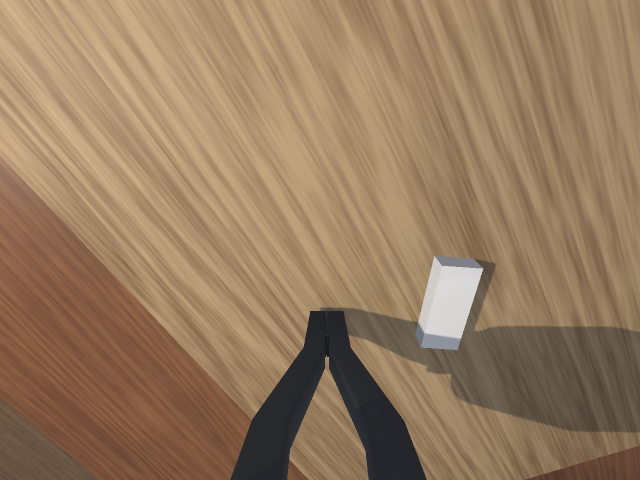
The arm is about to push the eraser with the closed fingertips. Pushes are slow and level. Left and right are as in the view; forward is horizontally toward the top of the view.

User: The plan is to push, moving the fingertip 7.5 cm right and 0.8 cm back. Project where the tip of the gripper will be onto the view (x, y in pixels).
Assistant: (453, 333)

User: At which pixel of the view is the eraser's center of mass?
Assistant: (446, 304)

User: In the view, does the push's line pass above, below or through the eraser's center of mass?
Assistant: Below it

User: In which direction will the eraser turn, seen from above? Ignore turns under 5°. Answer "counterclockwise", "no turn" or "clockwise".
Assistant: counterclockwise

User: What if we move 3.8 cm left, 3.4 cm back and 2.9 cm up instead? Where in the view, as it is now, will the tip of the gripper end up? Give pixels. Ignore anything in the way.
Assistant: (256, 405)

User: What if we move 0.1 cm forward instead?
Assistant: (326, 319)

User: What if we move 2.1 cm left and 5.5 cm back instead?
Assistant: (294, 390)
